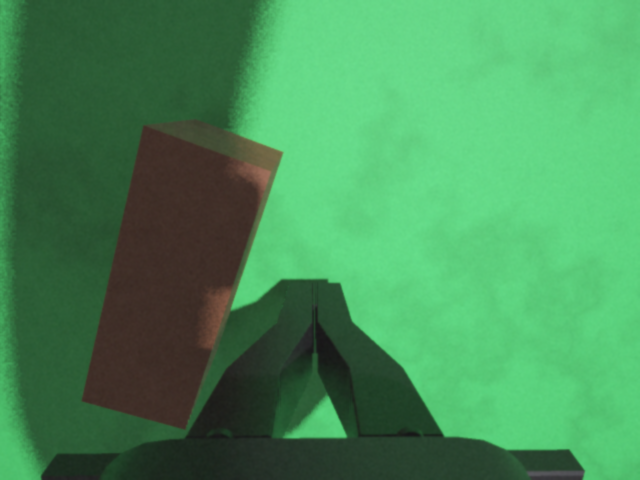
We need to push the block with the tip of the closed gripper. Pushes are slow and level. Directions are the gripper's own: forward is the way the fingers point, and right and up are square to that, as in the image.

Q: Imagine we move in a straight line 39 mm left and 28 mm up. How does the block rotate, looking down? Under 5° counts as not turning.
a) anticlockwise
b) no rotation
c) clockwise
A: a

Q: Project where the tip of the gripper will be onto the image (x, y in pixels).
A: (208, 236)

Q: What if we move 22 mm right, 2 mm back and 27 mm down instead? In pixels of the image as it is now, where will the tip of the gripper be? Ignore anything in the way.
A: (368, 366)

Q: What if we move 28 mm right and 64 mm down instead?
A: (378, 435)

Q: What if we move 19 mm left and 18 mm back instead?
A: (260, 329)
